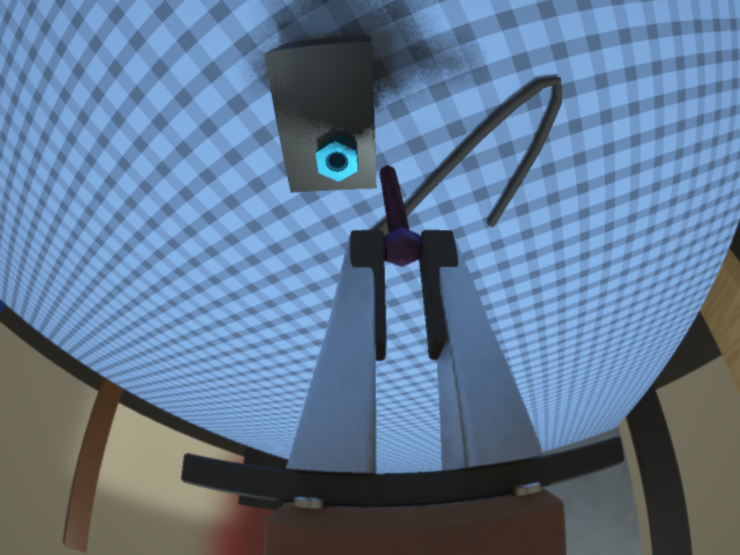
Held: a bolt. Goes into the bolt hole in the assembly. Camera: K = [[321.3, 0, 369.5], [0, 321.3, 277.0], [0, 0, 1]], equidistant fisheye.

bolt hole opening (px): [336, 162]
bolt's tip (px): [387, 172]
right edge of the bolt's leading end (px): [395, 172]
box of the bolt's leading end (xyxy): [379, 165, 395, 179]
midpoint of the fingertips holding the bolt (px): [401, 242]
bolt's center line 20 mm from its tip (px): [393, 203]
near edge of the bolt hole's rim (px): [336, 154]
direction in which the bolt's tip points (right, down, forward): [-0.05, -0.73, 0.68]
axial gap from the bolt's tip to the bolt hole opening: 3.7 mm
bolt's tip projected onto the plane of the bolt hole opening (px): [387, 167]
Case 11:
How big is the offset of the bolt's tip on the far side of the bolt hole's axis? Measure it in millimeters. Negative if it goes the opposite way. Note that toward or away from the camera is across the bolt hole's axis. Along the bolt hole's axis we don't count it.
1.2
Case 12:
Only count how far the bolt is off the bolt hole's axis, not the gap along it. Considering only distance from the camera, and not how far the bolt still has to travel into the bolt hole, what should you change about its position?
Move it closer to the camera
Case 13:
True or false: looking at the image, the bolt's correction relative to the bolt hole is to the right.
False
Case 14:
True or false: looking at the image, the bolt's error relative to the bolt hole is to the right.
True
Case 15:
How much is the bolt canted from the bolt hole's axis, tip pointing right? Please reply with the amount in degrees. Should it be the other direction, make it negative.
-3.2
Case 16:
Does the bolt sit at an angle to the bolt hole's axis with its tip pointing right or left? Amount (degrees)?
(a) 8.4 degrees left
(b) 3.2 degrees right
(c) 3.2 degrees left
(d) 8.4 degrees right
c
